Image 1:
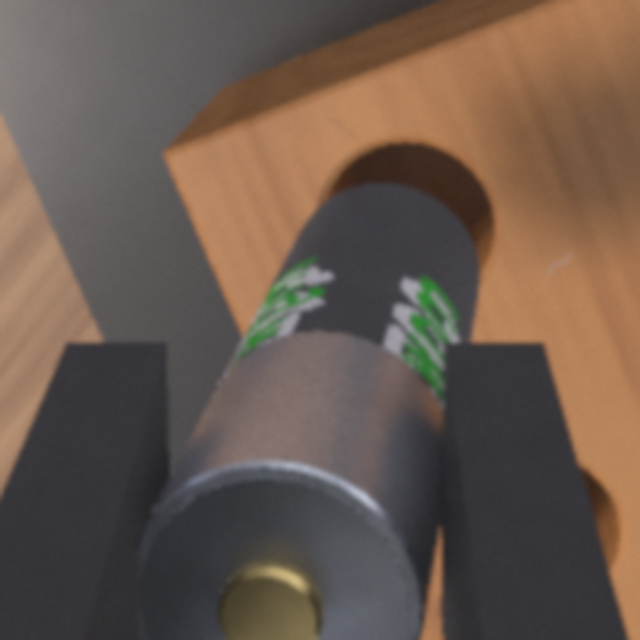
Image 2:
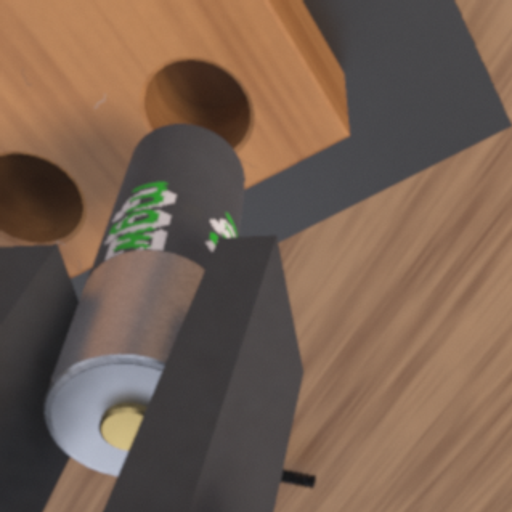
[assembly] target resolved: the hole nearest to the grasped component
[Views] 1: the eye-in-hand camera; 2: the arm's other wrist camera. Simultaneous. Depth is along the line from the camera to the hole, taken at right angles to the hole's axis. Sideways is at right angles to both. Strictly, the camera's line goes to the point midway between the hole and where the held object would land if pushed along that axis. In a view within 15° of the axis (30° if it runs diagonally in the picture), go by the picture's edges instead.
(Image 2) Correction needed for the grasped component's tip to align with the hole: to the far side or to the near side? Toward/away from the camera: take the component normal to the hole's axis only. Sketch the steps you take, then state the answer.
Image 2: tip at (188, 175), hole at (197, 112)
Image 1: tip at (385, 274), hole at (407, 228)
Let g be the gap along the axis, d the offset away from image 2's camera, and s the offset to the right in image 2
s ≈ 0.7 mm
In image 2 it looks 8.1 mm out along the axis: 0.39 g + 0.92 d - 0.01 s = 8.1
In image 1 it looks 3.8 mm out along the axis: 0.3 g - 0.94 d - 0.13 s = 3.8
Solving: g = 17.4 mm, d = 1.4 mm
So: Near side

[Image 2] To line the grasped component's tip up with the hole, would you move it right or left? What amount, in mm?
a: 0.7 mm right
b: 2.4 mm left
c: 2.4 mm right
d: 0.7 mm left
d

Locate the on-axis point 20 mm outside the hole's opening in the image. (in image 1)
(382, 306)

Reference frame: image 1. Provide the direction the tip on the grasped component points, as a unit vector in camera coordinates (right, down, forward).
[0.12, -0.21, 0.97]

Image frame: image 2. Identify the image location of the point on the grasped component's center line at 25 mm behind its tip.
(165, 274)

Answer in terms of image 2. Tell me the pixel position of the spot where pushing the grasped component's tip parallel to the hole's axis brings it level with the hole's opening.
(200, 122)

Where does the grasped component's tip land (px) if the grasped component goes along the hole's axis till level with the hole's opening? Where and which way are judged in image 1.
(406, 209)

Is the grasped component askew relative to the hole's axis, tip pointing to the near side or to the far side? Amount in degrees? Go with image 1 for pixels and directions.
0 degrees
